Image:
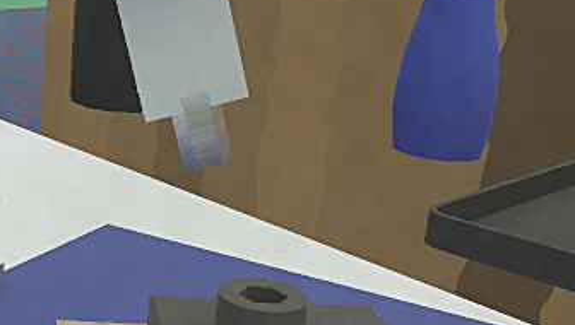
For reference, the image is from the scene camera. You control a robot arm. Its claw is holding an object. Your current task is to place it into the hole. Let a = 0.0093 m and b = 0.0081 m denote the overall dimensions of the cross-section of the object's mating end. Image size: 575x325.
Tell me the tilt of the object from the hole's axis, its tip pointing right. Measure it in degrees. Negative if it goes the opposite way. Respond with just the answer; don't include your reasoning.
17
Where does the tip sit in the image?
(207, 161)
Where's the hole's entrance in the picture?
(263, 294)
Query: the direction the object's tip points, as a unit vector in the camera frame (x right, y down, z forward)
[0.26, 0.93, 0.27]
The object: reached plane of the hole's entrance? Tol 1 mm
No
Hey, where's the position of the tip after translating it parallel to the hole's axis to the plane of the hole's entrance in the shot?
(195, 292)
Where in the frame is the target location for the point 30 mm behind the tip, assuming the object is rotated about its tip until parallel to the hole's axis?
(223, 2)
